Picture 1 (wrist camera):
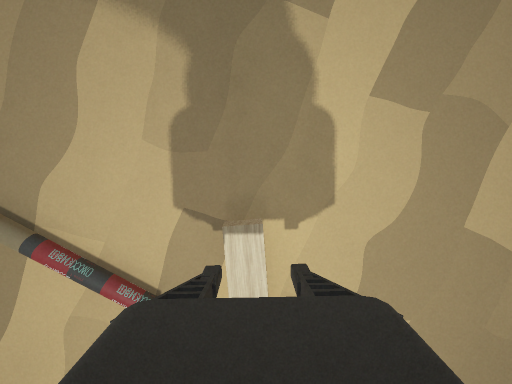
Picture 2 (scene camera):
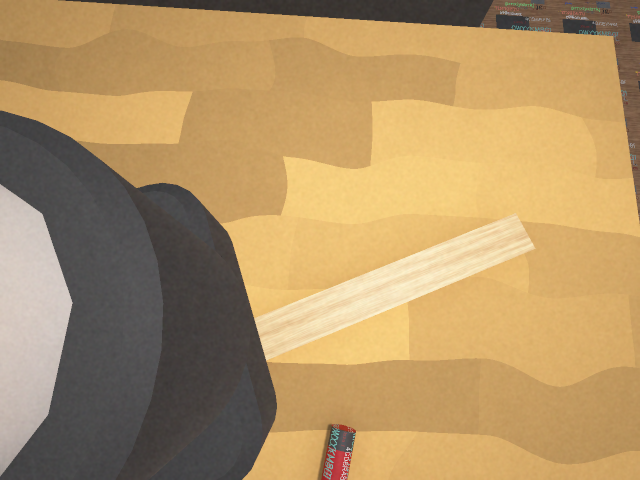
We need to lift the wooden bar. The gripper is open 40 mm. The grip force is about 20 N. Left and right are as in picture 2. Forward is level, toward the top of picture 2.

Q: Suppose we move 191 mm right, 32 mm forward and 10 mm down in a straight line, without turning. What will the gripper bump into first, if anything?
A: Nothing
